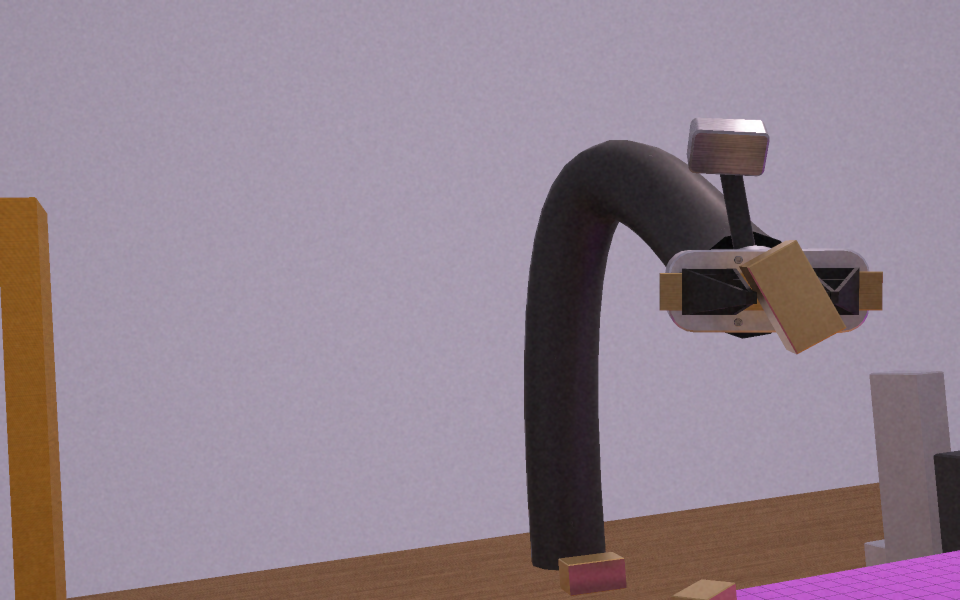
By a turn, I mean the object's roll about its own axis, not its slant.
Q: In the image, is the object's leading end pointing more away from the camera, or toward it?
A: Toward
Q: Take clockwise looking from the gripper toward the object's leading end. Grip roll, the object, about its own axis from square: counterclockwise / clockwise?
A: Clockwise
